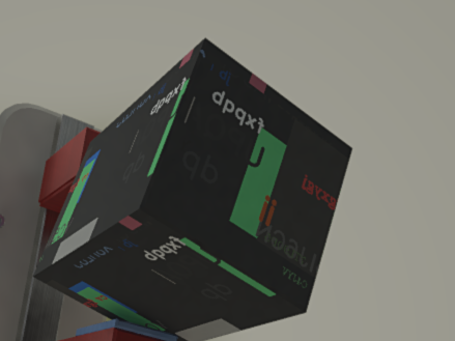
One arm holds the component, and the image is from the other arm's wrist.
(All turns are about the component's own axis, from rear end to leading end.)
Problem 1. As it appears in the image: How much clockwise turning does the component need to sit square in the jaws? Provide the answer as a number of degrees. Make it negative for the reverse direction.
-13
